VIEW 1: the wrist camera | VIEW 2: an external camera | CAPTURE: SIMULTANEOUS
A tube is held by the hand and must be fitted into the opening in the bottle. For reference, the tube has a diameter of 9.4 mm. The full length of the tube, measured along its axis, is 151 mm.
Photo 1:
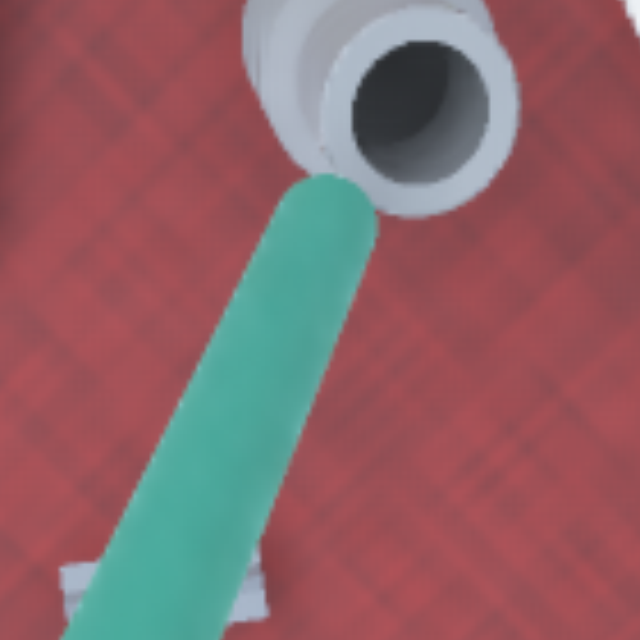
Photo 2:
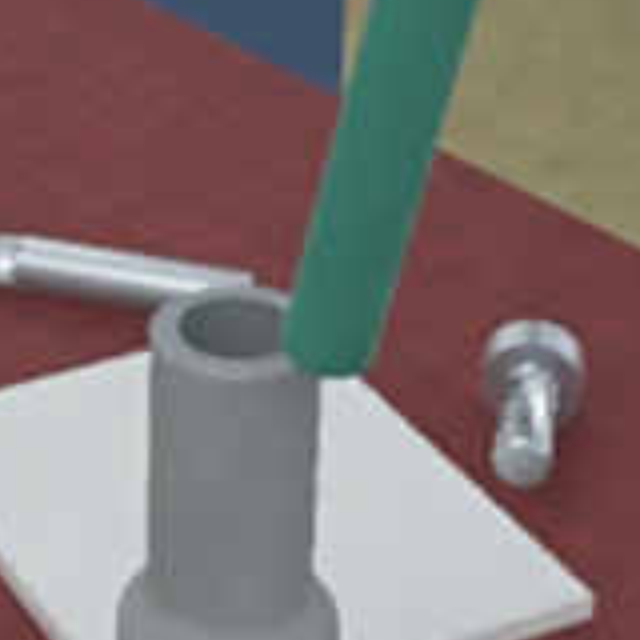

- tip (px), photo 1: (325, 226)
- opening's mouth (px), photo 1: (420, 113)
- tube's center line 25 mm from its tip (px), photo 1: (282, 323)
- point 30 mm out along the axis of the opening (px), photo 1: (462, 158)
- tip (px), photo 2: (327, 345)
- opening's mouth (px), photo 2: (237, 328)
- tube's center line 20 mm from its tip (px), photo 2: (369, 195)
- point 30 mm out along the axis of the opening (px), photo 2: (246, 65)
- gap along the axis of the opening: 4 mm
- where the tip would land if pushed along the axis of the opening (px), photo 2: (325, 377)
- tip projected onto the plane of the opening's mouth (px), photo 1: (322, 220)

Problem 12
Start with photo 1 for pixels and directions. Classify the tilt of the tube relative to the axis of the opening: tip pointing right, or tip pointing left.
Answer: right

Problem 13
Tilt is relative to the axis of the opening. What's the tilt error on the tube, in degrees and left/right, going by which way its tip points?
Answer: 12° right

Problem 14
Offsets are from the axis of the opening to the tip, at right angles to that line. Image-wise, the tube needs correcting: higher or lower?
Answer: Higher

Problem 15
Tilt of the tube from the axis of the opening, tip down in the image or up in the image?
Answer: up
